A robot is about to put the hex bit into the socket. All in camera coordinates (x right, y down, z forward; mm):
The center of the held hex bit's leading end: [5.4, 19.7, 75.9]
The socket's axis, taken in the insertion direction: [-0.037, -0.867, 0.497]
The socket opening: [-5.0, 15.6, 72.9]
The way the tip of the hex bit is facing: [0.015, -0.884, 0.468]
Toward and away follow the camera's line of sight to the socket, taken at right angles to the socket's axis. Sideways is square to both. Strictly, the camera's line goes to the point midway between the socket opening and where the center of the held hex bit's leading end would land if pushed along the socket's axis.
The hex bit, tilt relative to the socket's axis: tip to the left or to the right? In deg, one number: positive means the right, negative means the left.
3
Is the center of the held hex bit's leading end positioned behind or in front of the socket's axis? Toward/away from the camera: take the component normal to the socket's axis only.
behind
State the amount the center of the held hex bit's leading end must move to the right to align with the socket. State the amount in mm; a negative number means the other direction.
-10.2
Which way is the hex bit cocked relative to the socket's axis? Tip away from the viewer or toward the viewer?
toward
